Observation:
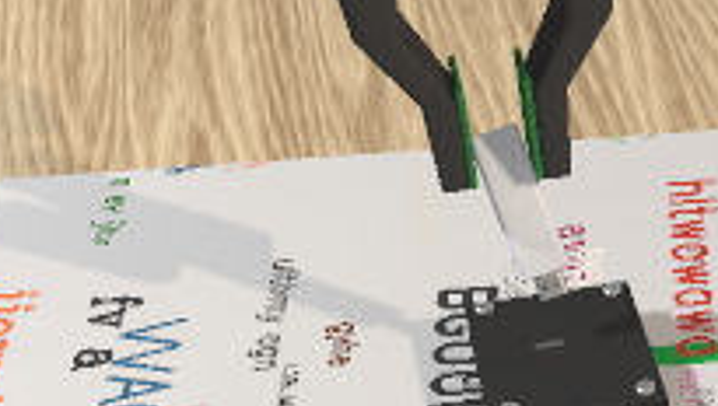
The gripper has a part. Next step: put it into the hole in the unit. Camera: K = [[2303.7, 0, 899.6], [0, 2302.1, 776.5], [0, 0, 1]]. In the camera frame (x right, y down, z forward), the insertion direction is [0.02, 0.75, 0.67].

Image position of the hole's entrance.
(549, 344)

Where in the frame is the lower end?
(555, 296)

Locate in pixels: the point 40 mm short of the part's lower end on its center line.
(503, 160)

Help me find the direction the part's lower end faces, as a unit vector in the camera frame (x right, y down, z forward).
[0.33, 0.90, 0.28]

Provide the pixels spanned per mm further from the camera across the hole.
1.8

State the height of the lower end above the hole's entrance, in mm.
13 mm

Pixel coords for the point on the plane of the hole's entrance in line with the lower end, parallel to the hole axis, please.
(560, 337)

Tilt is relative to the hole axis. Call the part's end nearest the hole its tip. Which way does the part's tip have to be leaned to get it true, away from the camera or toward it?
Away

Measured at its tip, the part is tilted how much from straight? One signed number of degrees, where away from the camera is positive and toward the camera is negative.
-27°

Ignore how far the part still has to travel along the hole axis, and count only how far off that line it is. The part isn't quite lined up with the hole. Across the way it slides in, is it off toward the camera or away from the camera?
away

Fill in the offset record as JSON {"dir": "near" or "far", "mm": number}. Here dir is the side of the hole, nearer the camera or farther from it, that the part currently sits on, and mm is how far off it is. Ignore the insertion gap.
{"dir": "far", "mm": 3}

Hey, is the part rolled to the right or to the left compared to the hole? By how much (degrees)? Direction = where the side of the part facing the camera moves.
Unclear from this view: somewhere between 42 degrees left and 13 degrees right. A closer look or another angle would help.

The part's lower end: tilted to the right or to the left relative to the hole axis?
right

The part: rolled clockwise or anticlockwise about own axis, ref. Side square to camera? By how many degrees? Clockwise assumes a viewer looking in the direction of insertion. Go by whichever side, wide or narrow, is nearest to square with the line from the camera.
Unclear from this view: somewhere between 13 degrees clockwise and 42 degrees anticlockwise. A closer look or another angle would help.
